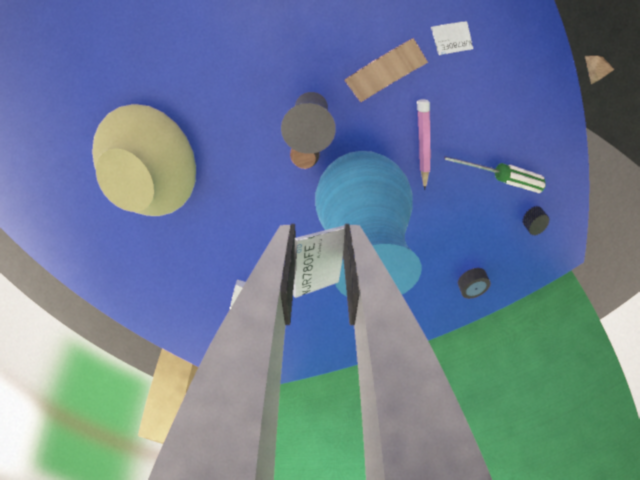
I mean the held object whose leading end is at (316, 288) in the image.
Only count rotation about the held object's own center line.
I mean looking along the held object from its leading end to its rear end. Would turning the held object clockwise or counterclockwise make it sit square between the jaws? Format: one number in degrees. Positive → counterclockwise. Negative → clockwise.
31
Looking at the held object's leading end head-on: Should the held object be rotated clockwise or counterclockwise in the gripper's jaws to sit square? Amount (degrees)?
counterclockwise, 31°
